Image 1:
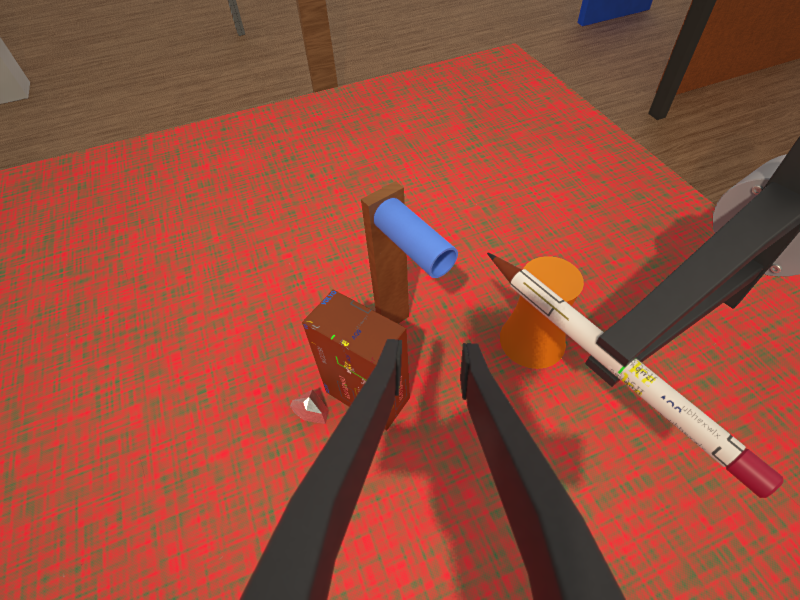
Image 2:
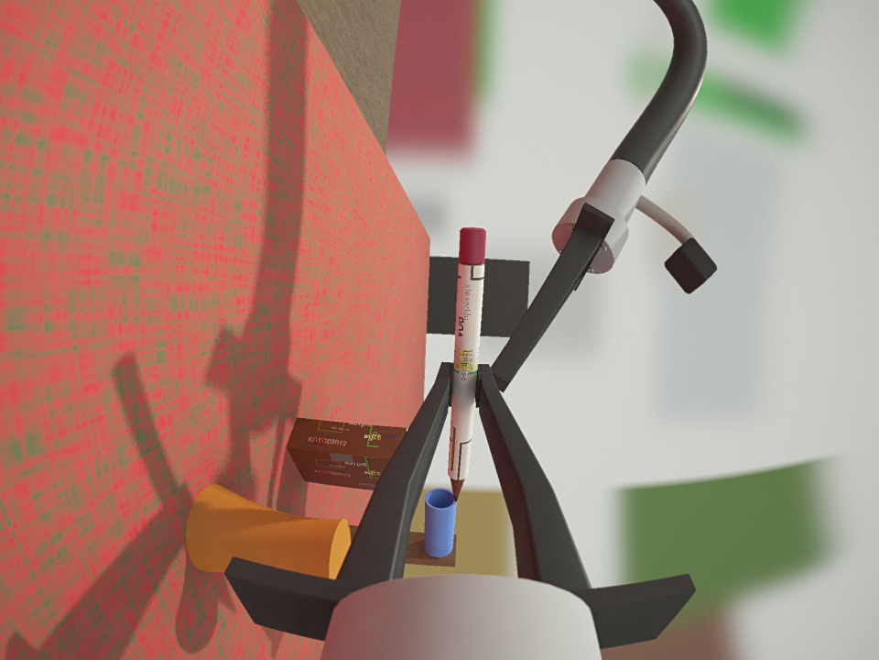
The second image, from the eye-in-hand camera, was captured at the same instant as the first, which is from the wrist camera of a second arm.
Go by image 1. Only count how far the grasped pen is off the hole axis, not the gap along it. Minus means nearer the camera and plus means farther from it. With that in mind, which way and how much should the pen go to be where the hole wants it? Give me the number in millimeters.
-2 mm
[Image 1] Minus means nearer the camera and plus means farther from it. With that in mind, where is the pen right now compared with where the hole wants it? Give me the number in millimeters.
+2 mm
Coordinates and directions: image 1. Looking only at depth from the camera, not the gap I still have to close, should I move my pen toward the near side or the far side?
Toward the near side.
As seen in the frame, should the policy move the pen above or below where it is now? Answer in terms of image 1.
Below
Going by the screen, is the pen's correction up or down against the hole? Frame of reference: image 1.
The correction is down on the screen.
